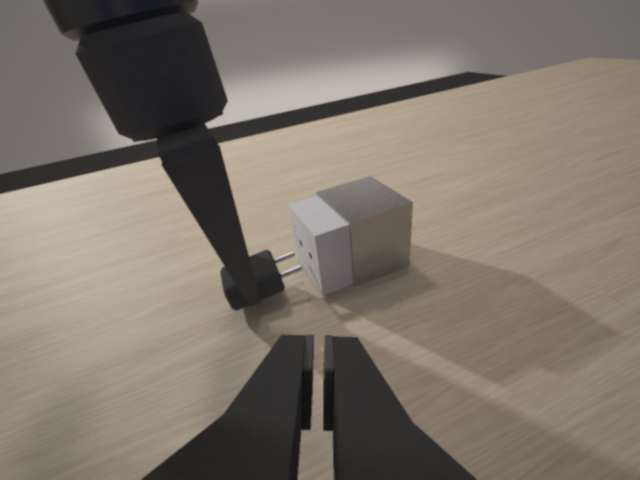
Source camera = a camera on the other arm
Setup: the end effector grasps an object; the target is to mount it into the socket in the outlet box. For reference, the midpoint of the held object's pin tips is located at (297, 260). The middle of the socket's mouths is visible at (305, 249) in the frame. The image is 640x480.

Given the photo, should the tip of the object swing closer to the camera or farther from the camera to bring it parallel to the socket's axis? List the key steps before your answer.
If it were straight, the object would be seen about 78° from end-on
It's seen about 86° from end-on
Its tail end leans 86 - 78 = 8° farther from the camera, so its tip points closer to the camera
Final answer: farther
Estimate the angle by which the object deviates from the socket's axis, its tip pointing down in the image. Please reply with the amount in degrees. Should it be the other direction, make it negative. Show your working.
Tip at (297, 260)
50 mm back along its center line: (234, 286)
If it were straight, that would be at (232, 283)
The difference has a component of 3.8 px down in the image
At about 1.4 px/mm, that's 3.8 / 1.4 = 2.7 mm
Its tail end leans asin(2.7 / 50) = 3° that way, so its tip points up in the image
Final answer: -3
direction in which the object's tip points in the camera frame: [0.92, -0.37, 0.13]
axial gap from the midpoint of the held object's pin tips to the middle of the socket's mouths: 7.3 mm
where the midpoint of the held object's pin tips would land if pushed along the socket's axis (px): (306, 256)
